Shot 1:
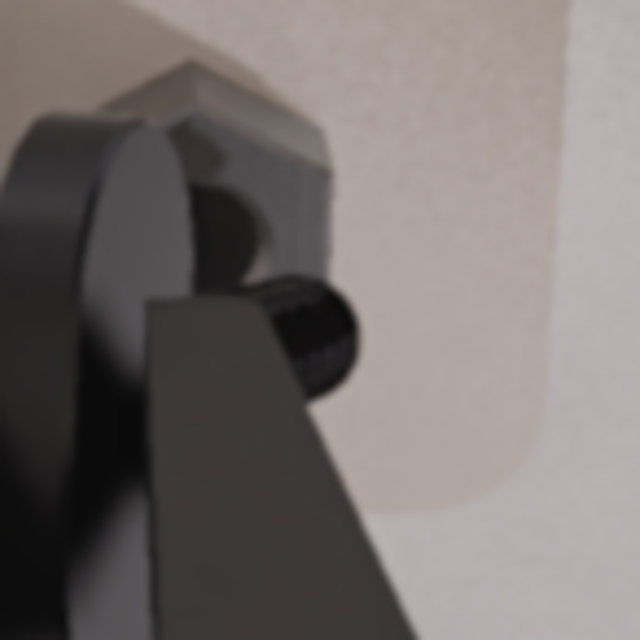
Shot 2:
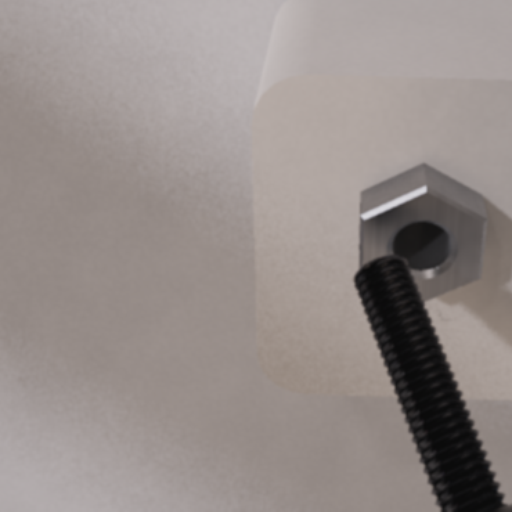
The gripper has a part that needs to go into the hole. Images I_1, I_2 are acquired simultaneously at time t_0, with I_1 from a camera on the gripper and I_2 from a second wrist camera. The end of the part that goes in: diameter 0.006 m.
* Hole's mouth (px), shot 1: (194, 249)
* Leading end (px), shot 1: (302, 336)
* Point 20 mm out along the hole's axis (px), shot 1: (226, 470)
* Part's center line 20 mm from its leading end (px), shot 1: (185, 372)
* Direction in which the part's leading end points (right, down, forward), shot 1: [0.30, 0.13, 0.94]
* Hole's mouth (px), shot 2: (422, 249)
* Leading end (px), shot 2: (379, 270)
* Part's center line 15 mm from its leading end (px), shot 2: (434, 407)
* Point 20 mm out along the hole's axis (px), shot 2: (433, 380)
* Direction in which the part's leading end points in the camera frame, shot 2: [-0.31, -0.75, 0.59]
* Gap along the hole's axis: 5.9 mm
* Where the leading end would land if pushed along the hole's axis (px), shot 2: (379, 237)
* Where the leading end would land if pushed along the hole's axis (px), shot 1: (290, 276)
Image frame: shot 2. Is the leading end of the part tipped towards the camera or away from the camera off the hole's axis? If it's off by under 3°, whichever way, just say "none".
Towards
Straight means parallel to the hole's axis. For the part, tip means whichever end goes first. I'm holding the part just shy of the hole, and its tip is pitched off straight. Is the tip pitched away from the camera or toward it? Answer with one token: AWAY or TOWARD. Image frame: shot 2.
TOWARD
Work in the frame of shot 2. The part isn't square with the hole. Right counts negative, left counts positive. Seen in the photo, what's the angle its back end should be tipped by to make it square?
17°
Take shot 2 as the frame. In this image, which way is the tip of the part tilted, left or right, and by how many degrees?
Left, 17 degrees
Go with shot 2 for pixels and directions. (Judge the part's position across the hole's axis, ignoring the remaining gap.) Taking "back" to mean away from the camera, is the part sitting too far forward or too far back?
too far forward
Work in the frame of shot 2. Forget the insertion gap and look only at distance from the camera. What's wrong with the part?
Too close to the camera.
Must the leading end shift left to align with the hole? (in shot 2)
No
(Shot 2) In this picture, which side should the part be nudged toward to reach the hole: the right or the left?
It should be nudged toward the right.
